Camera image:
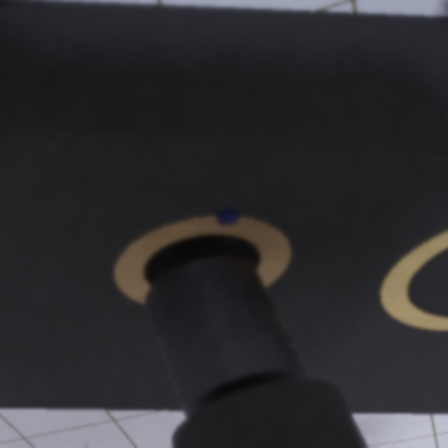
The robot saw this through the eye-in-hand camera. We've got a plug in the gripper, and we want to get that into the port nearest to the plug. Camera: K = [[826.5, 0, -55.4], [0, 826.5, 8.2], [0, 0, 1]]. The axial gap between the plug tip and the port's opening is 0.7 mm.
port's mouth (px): [201, 265]
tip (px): [194, 272]
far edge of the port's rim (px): [208, 293]
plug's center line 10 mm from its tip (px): [236, 373]
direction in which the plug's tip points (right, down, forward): [-0.15, -0.66, 0.74]
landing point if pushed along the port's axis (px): [192, 266]
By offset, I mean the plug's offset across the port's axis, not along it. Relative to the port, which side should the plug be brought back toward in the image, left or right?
Right
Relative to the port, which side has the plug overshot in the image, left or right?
Left
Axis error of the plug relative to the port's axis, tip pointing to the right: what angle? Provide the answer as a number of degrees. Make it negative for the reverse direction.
-7
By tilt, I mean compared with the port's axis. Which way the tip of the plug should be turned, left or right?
It should be turned to the right.
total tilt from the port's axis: 8°
